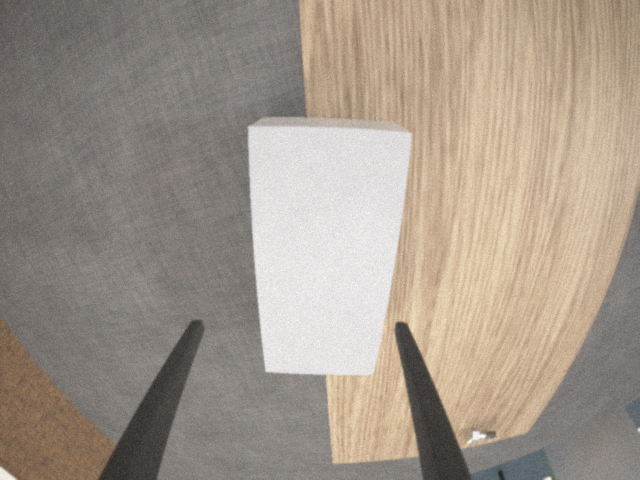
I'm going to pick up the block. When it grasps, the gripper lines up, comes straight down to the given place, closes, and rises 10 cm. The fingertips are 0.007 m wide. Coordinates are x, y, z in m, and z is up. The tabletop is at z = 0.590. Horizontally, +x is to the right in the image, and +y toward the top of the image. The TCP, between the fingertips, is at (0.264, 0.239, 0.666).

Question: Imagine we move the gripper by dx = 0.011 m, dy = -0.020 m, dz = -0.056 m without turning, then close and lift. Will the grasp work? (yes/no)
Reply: yes

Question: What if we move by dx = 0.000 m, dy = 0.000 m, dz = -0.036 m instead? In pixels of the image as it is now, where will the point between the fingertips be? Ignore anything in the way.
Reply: (302, 276)

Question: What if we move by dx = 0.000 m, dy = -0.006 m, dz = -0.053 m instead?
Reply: (304, 267)

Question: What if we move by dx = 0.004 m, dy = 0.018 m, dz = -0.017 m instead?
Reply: (307, 263)

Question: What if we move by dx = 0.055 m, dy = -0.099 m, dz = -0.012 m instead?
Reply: (397, 430)

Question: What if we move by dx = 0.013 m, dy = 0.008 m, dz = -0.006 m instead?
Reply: (332, 301)

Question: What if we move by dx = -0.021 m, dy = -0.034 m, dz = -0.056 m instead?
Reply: (270, 305)

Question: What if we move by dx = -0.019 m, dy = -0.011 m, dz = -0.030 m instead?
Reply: (262, 301)

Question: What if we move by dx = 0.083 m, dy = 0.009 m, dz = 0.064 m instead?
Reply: (591, 436)
